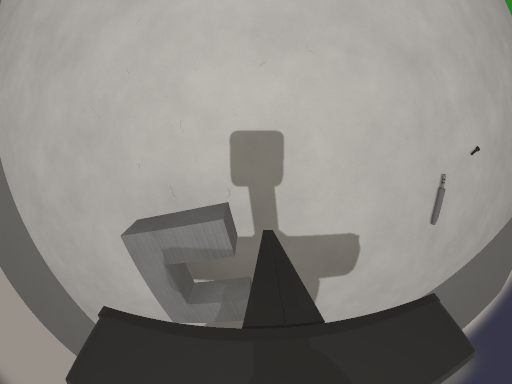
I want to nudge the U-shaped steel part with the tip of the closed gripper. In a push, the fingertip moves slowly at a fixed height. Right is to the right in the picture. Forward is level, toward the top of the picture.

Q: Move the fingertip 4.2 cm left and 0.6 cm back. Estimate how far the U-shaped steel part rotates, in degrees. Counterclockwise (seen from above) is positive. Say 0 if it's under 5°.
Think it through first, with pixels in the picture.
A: The push goes from [267, 233] to [206, 240].
In the picture, it goes mostly left.
The center of mass is at [188, 274].
The push's line passes above the center of mass.
Pushing left, above the center of mass, turns it counterclockwise.
Answer: 13

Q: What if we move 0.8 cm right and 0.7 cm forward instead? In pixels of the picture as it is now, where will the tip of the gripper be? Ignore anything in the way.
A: [280, 224]

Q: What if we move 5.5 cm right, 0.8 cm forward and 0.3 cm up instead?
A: [348, 222]

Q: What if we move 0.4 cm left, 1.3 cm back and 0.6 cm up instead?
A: [261, 254]
